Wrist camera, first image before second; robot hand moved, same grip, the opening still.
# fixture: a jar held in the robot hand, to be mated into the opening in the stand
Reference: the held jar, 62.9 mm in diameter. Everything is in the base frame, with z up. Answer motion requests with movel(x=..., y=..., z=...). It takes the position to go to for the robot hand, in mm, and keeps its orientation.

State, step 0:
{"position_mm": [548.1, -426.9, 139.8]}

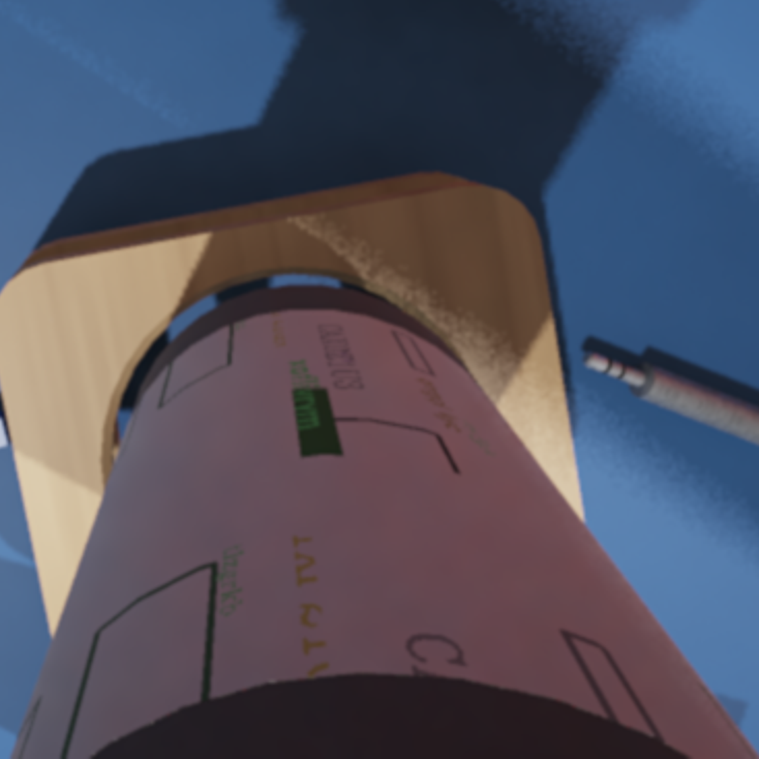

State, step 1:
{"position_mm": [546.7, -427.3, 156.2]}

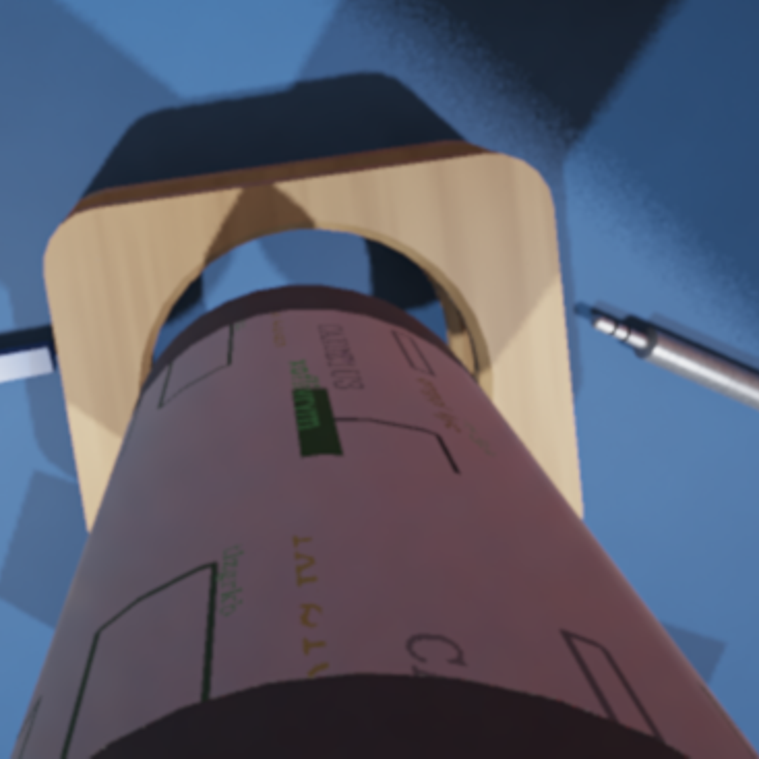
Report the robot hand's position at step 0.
[548.1, -426.9, 139.8]
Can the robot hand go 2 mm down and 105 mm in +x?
movel(x=651.7, y=-427.3, z=154.2)
